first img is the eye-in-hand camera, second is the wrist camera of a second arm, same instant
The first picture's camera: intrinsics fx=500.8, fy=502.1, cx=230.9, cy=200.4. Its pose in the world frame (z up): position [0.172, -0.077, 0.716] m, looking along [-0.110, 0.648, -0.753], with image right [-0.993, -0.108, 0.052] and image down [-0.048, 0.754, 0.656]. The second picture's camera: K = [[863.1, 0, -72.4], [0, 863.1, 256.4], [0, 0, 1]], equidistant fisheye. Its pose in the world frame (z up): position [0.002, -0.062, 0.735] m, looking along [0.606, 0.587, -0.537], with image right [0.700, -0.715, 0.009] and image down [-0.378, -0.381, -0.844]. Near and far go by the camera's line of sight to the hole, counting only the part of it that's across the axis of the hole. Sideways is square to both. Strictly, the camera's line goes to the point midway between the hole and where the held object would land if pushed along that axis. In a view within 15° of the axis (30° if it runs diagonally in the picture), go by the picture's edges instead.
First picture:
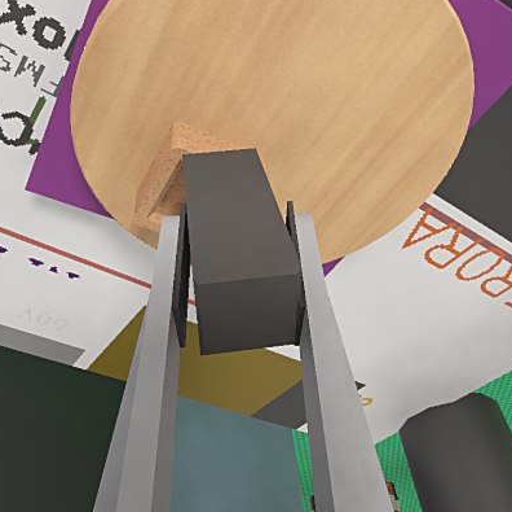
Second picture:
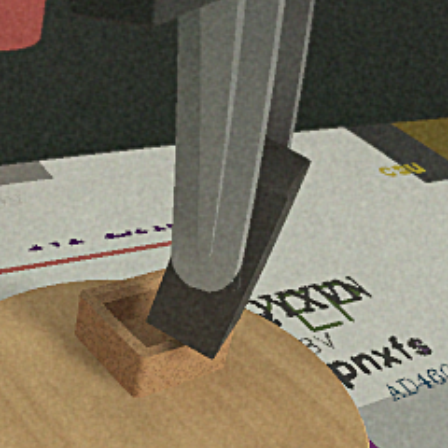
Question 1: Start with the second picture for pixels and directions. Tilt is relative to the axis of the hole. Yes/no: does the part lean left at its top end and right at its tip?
no

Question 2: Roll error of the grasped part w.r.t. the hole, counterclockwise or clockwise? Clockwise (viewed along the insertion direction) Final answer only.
counterclockwise

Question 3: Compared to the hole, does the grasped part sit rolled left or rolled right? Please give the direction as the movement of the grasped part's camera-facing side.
right

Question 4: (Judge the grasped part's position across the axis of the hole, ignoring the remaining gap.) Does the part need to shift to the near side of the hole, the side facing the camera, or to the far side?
far

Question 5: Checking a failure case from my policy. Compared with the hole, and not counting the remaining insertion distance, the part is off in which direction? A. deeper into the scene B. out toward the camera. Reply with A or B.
B

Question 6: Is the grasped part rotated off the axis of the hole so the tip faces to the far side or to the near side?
far side

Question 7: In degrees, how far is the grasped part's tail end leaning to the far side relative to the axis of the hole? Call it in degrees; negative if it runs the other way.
-7
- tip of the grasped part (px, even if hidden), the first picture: (220, 182)
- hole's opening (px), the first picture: (200, 204)
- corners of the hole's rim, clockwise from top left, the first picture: (183, 166), (249, 192), (216, 238), (153, 216)
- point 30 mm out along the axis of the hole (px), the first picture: (201, 289)
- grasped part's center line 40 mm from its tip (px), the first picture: (242, 283)
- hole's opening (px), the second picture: (157, 309)
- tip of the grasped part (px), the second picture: (193, 322)
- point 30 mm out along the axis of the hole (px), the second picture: (176, 205)
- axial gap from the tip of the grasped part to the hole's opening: 5 mm
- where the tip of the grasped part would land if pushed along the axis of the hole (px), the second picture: (189, 337)
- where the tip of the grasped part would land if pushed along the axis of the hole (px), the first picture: (220, 170)
